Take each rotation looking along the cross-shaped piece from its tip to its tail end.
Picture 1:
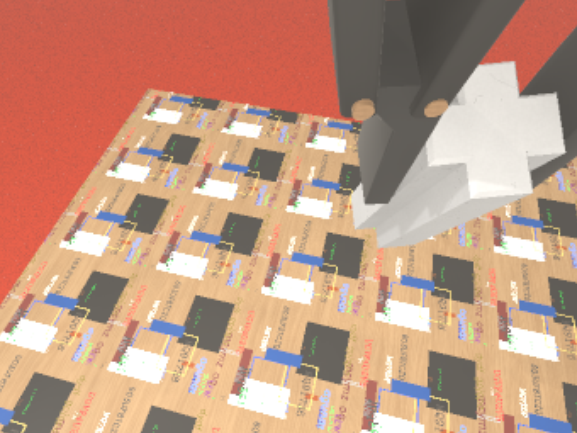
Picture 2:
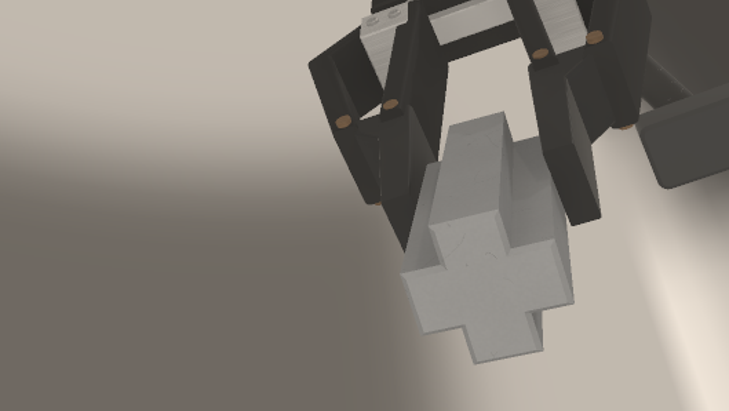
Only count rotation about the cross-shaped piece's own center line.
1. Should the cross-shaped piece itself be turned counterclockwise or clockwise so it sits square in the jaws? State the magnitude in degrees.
counterclockwise, 3°
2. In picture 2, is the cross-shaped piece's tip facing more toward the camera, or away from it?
toward
